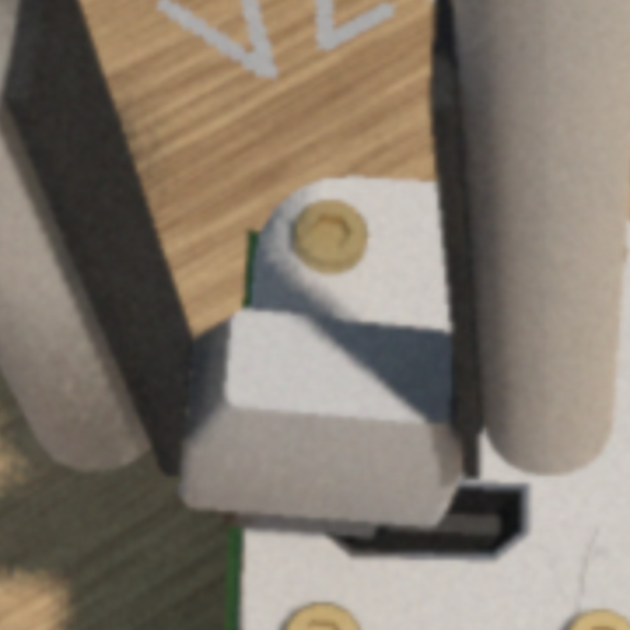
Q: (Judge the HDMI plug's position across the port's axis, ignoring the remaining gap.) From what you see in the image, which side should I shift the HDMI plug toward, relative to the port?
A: The right

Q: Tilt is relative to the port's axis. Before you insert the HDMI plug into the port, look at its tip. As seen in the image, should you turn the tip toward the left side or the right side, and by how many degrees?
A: The right side, 2 degrees

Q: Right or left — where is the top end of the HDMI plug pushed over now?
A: It is pushed over to the right.

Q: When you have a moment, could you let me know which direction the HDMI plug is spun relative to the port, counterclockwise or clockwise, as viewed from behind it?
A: Clockwise
